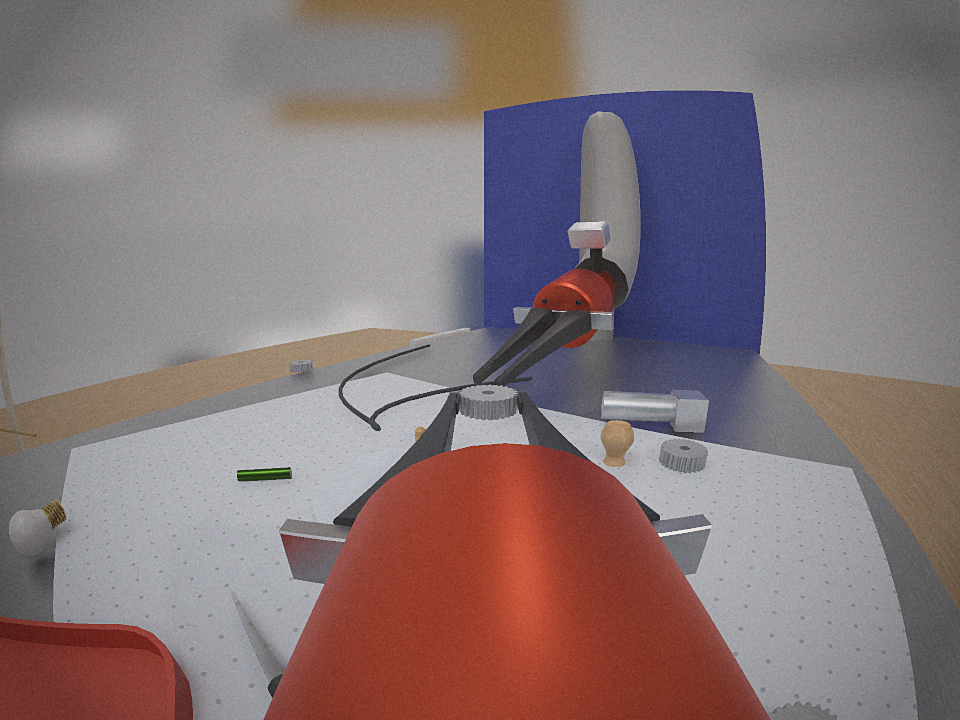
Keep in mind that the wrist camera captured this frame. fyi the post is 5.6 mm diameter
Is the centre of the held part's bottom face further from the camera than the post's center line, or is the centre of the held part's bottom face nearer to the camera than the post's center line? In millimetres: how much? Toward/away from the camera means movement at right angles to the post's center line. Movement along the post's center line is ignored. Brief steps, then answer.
Lower end at (488, 410), post at (420, 427)
Gap along the axis ≈ 2.9 mm
Pushed straight on, it lands at (488, 415)
Its miss has a component of 11.1 px further from the camera
Scale that way ≈ 0.71 px/mm
Offset = 11.1 / 0.71 = 15.6 mm
Answer: Further, 15.6 mm
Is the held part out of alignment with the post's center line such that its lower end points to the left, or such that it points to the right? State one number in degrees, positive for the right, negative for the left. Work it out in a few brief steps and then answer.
Lower end at (488, 410)
10 mm back along its center line: (488, 391)
If it were straight, that would be at (488, 391)
The difference has a component of 0.0 px to the left
At about 1.97 px/mm, that's 0.0 / 1.97 = 0.0 mm
Its tail end leans asin(0.0 / 10) = 0° that way
Answer: 0
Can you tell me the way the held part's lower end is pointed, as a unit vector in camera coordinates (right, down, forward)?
[0.00, 0.98, 0.20]
